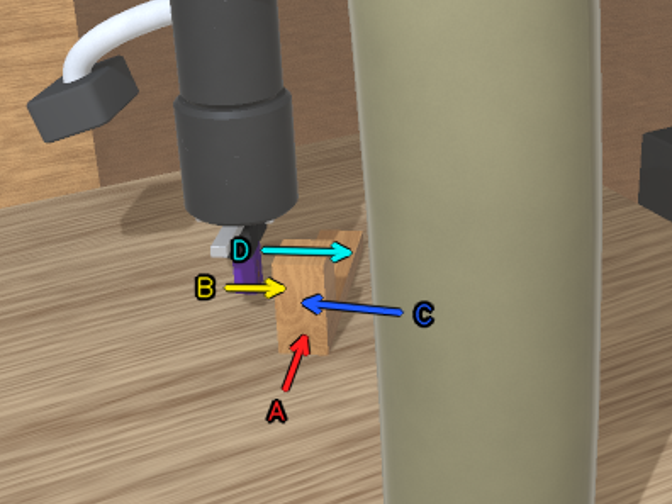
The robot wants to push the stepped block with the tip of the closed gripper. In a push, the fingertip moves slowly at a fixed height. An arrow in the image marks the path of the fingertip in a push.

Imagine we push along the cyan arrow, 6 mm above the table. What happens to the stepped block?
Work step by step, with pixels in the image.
The push goes from (264, 250) to (347, 252).
In the image, it goes mostly right.
The center of mass is at (316, 287). Projected to the push's height, it's at (317, 304).
The push's line passes above the center of mass.
Pushing right, above the center of mass, turns it clockwise.
Answer: It slides, and turns clockwise by about 20° (seen from above).
